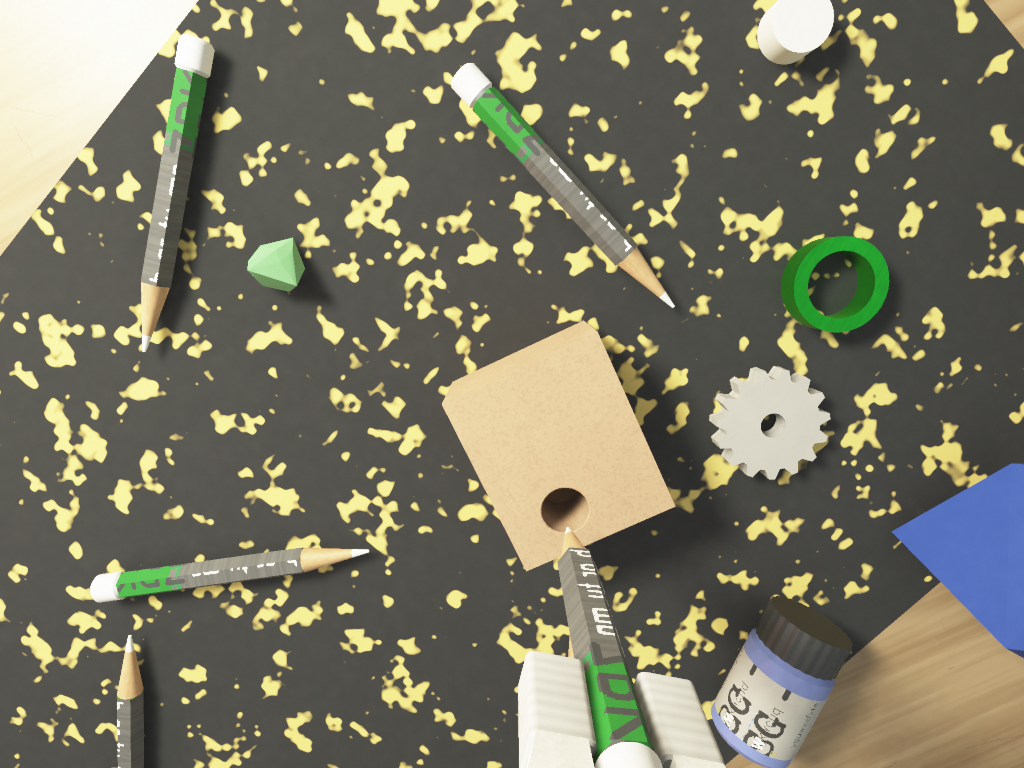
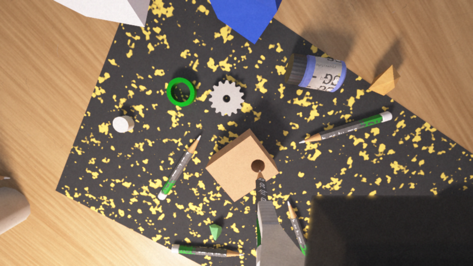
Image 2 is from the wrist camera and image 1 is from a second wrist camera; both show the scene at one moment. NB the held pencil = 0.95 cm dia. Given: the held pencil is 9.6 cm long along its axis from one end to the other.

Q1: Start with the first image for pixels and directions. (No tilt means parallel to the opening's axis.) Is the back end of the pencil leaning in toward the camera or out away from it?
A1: toward
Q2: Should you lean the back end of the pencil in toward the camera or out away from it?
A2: away
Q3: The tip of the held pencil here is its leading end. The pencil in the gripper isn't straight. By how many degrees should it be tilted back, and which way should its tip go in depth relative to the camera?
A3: 2°, tip toward the camera
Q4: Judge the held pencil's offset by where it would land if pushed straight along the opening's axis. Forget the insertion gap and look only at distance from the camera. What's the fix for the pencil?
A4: Move it toward the camera.
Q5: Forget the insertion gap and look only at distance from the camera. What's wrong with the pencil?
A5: Too far from the camera.
